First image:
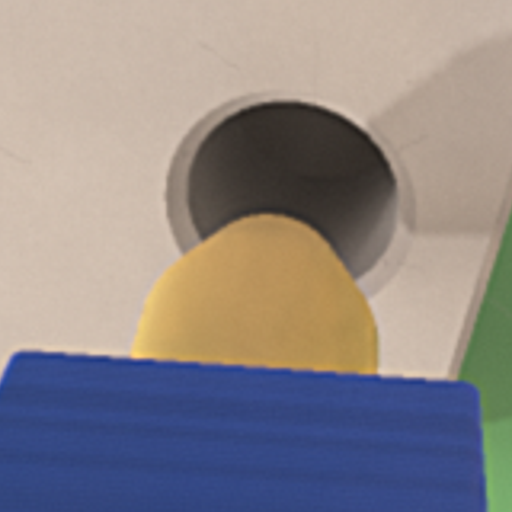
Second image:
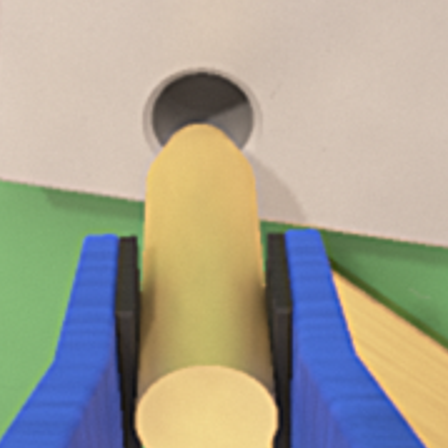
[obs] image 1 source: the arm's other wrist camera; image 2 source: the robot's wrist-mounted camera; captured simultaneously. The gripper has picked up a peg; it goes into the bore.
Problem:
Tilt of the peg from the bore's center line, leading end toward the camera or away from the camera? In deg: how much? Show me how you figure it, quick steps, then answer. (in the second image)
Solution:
If it were straight, the peg would be seen about 26° from end-on
It's seen about 29° from end-on
Its tail end leans 29 - 26 = 3° away from the camera, so its leading end points toward the camera
Answer: toward, 3°
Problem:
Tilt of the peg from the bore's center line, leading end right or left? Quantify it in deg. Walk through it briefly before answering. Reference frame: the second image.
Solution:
Leading end at (199, 153)
50 mm back along its center line: (204, 350)
If it were straight, that would be at (188, 332)
The difference has a component of 17.7 px right
At about 8.16 px/mm, that's 17.7 / 8.16 = 2.2 mm
Its tail end leans asin(2.2 / 50) = 3° that way, so its leading end points left
Answer: left, 3°
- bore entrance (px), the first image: (290, 209)
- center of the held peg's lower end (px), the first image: (270, 280)
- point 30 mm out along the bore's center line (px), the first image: (233, 419)
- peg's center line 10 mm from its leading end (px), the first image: (259, 346)
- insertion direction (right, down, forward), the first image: [0.04, -0.57, 0.82]
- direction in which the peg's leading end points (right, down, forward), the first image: [-0.01, -0.54, 0.84]
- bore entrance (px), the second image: (202, 123)
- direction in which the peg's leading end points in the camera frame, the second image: [-0.01, -0.52, 0.85]
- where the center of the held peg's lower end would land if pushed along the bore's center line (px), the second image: (201, 122)
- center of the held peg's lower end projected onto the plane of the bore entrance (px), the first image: (289, 210)
